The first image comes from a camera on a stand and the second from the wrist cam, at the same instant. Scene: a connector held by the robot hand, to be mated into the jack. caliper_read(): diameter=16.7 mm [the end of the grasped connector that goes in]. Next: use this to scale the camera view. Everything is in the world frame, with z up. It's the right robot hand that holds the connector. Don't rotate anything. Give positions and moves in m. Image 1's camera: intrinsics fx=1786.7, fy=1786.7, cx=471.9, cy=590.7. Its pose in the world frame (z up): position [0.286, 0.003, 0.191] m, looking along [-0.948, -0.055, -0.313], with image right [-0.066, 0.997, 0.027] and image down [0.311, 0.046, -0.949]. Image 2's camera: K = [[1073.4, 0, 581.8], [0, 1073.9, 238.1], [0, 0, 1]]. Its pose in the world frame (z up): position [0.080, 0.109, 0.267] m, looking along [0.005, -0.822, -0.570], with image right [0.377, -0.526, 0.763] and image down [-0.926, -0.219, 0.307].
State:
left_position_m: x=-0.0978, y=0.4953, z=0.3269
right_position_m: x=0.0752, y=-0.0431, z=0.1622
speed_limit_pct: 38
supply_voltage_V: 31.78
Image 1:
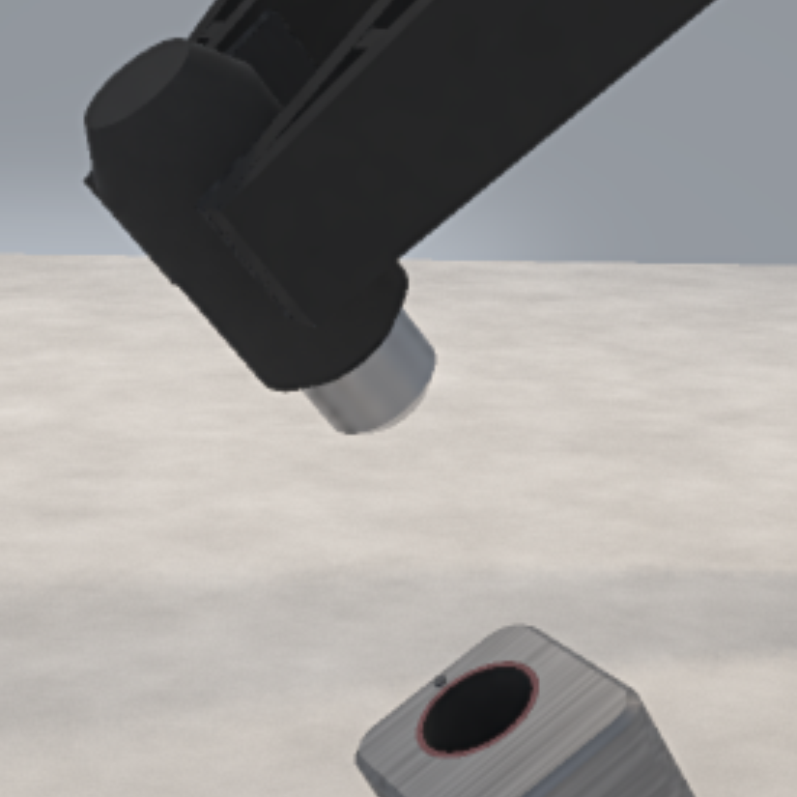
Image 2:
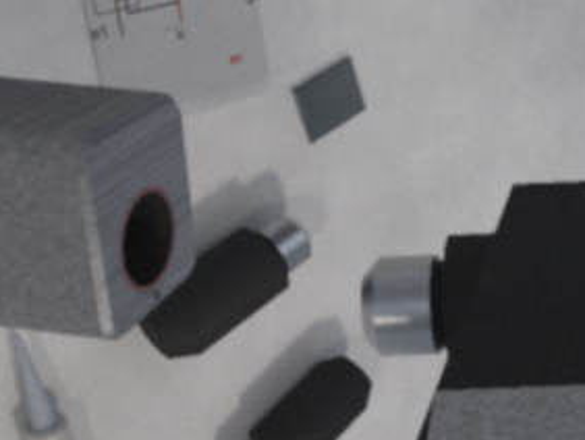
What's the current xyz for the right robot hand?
x=0.0752, y=-0.0431, z=0.1622
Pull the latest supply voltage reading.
31.78 V
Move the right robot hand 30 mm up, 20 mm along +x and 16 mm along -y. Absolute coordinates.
x=0.0952, y=-0.0591, z=0.1922
